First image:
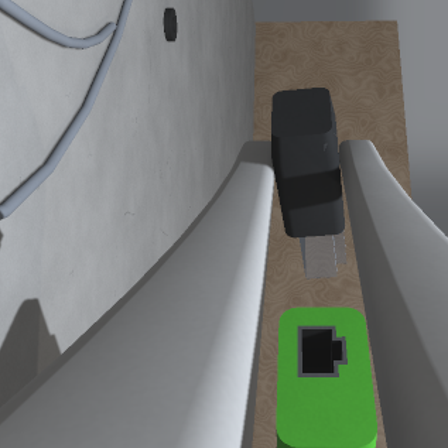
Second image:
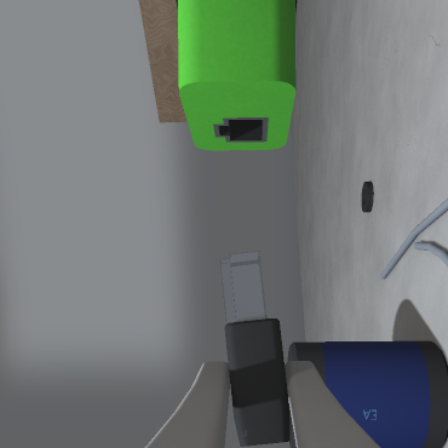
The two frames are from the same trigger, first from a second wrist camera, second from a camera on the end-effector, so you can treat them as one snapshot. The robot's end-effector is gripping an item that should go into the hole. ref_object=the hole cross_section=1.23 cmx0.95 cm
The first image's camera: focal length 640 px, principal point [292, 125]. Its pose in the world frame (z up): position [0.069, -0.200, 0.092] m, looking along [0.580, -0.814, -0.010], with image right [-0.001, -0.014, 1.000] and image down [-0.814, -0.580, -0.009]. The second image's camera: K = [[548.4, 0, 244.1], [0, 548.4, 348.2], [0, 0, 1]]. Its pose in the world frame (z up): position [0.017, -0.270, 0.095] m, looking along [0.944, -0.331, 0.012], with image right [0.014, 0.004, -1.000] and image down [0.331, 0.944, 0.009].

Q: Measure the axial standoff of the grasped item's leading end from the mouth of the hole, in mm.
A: 27.3
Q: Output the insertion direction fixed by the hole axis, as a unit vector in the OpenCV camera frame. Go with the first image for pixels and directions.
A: [0.01, 0.83, 0.55]
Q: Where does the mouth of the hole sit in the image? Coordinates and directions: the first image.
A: [317, 350]
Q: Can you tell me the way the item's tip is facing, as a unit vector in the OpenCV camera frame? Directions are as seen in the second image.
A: [-0.11, -0.99, 0.10]
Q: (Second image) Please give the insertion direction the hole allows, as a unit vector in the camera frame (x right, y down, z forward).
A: [-0.01, -1.00, -0.03]
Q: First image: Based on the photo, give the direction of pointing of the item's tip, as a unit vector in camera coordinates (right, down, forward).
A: [0.11, 0.75, 0.65]
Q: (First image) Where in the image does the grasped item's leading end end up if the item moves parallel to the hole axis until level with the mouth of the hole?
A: [319, 338]
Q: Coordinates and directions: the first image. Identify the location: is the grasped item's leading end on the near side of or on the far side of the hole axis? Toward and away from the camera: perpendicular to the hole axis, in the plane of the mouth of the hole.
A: Far side
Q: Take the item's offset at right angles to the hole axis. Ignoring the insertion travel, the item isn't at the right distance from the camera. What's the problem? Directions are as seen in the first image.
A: It's too far from the camera.
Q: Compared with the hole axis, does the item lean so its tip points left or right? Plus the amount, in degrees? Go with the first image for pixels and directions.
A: 5° right
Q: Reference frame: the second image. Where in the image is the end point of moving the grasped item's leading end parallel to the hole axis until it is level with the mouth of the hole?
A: [243, 136]
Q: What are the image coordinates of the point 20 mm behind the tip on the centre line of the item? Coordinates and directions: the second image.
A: [254, 347]
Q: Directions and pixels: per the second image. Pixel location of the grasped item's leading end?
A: [244, 259]
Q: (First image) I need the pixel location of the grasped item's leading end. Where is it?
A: [320, 256]
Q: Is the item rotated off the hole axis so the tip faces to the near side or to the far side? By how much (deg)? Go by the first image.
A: 7° to the far side
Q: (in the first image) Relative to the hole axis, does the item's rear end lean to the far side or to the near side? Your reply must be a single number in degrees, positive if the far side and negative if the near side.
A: -7
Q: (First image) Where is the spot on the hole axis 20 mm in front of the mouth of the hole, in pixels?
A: [318, 291]
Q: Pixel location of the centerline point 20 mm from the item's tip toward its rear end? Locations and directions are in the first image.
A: [312, 193]
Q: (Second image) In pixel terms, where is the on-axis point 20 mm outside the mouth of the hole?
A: [246, 223]
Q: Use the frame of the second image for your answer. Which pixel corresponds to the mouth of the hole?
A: [245, 130]
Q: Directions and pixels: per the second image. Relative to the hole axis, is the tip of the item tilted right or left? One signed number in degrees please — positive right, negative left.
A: -6
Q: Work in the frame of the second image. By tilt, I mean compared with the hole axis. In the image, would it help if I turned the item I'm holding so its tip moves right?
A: Yes
